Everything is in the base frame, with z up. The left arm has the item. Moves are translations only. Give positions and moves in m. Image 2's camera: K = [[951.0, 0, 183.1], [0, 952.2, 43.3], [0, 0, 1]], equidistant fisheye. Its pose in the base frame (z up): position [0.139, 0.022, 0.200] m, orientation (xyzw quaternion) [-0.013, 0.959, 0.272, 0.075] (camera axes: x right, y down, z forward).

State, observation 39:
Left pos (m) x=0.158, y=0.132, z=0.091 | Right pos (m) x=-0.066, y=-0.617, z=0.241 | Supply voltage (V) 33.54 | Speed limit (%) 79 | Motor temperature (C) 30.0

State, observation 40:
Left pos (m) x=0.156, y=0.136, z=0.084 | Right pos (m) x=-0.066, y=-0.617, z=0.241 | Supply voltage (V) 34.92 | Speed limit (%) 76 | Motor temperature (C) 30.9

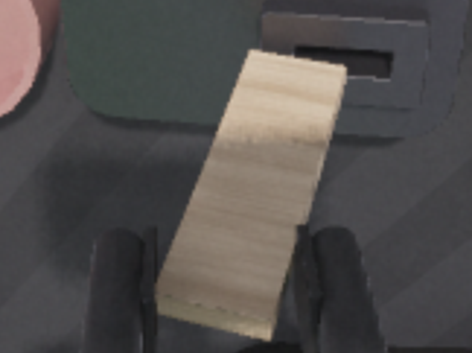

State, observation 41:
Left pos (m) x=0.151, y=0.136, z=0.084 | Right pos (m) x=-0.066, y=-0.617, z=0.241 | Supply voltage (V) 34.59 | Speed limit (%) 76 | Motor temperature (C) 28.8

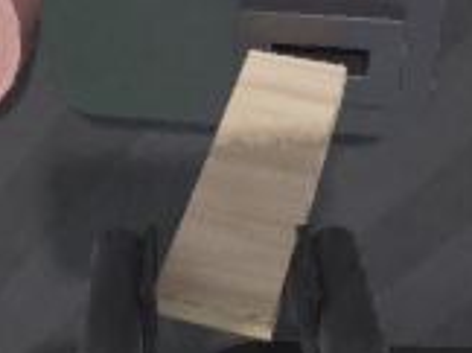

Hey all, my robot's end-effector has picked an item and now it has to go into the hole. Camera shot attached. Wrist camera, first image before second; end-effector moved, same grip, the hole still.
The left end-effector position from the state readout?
x=0.151, y=0.136, z=0.084
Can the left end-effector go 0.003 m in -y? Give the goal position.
x=0.151, y=0.133, z=0.084
